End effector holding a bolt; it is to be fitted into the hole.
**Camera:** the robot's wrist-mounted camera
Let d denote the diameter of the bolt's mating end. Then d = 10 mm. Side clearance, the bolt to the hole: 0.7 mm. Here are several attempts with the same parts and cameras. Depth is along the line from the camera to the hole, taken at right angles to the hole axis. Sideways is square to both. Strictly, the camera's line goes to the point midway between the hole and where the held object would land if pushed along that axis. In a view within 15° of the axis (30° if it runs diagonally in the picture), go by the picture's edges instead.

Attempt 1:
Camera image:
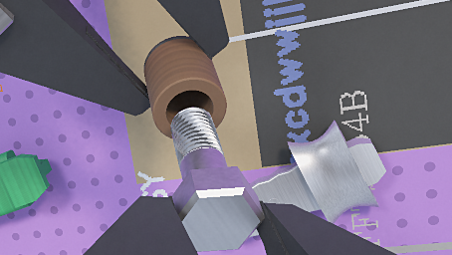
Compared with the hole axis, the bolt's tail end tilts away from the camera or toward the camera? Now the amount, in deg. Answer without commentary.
0 degrees
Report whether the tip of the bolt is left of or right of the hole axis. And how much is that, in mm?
left, 0.5 mm
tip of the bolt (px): [191, 124]

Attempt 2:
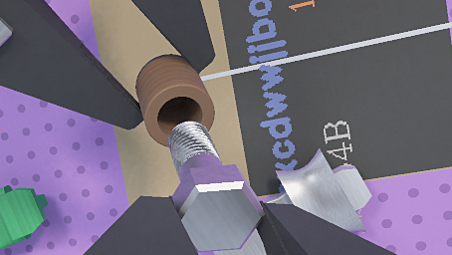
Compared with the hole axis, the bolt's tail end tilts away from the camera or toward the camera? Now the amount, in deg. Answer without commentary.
0 degrees
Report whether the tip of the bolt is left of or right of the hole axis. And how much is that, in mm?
0.0 mm
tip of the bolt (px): [188, 139]
